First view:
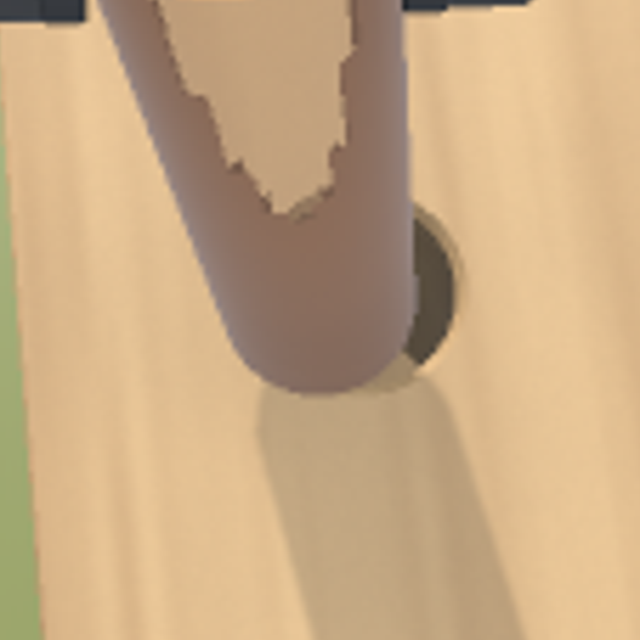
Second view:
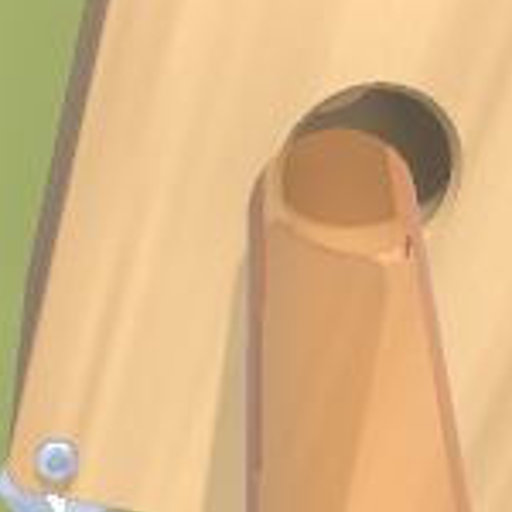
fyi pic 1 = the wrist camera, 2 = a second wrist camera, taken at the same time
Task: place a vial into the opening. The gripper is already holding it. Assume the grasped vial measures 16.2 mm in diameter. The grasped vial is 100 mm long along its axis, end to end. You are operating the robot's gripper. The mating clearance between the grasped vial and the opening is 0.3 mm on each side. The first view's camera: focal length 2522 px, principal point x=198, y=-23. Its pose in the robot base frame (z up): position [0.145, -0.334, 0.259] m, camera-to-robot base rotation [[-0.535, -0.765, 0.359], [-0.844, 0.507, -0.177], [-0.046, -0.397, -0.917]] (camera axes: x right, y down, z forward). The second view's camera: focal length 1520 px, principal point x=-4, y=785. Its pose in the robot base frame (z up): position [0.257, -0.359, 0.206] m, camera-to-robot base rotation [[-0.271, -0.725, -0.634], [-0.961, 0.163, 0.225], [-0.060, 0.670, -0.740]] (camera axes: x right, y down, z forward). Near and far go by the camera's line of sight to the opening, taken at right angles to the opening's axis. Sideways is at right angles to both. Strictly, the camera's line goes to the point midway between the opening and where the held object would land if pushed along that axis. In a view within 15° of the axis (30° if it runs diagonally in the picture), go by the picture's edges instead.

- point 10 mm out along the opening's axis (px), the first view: x=359, y=255
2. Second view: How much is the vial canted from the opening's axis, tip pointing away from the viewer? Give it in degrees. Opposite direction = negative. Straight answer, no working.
-1
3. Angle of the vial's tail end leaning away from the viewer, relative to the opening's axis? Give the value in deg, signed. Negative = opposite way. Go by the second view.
1
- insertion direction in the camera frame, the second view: [0.06, -0.67, 0.74]
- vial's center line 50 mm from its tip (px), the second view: x=354, y=494
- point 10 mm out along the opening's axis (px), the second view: x=379, y=219
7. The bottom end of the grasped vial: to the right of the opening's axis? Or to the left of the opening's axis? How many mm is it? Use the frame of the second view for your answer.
left, 4.0 mm
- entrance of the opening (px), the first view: x=357, y=289
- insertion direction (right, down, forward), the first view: [0.05, 0.40, 0.92]
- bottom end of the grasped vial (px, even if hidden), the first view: x=318, y=302
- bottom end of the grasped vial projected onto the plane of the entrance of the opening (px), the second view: x=326, y=191
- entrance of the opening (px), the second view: x=366, y=180
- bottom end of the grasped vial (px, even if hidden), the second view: x=330, y=207
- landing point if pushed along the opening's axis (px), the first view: x=318, y=315
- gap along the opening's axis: 4.1 mm
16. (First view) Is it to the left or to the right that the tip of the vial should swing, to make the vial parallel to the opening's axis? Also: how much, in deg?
left, 2 degrees
